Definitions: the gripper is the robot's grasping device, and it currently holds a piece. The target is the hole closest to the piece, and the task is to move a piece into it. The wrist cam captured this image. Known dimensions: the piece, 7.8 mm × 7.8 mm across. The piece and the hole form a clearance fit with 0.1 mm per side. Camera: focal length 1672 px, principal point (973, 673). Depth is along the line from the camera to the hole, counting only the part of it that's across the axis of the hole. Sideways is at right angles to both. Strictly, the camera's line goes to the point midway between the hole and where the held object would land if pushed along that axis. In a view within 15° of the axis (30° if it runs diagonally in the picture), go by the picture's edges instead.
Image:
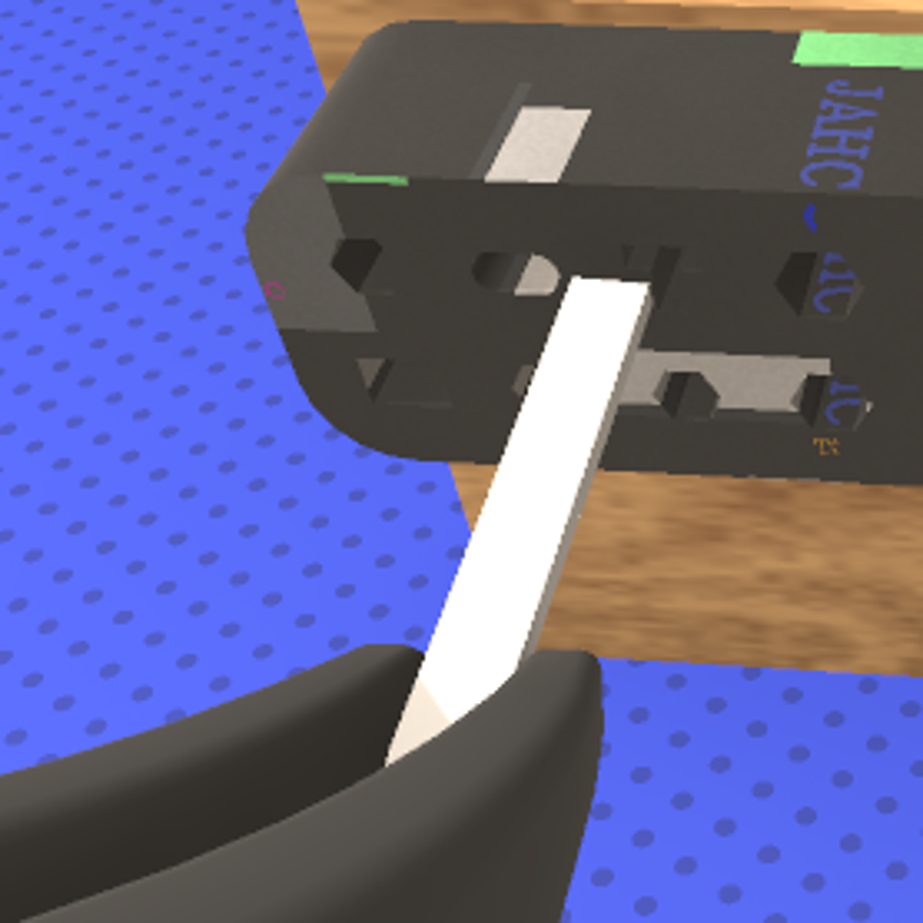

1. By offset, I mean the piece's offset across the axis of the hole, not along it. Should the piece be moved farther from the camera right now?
No

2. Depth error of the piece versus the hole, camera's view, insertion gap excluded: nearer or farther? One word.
farther

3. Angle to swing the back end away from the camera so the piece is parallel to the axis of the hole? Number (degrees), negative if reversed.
-5.8

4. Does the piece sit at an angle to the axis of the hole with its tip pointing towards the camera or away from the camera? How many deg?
towards, 5.8°

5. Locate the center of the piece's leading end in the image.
(617, 310)

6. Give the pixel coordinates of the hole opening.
(665, 279)

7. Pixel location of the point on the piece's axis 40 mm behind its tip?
(506, 619)

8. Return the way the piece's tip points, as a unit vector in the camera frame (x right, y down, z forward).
[0.12, -0.81, 0.58]

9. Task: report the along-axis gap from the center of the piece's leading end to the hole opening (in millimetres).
3.7 mm

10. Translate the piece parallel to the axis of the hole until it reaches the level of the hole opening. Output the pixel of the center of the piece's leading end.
(625, 288)
